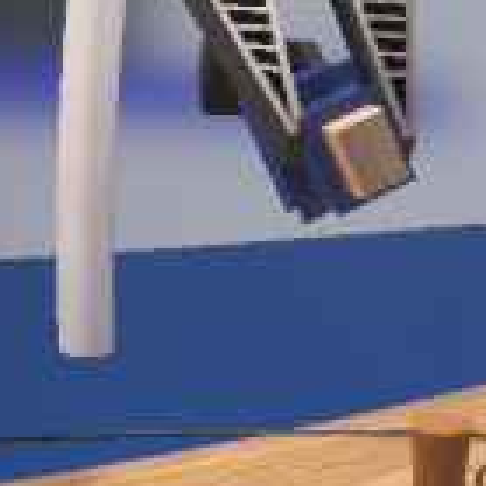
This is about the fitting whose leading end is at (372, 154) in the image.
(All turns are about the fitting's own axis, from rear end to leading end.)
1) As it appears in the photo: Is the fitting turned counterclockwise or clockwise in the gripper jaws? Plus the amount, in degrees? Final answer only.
counterclockwise, 26.5°
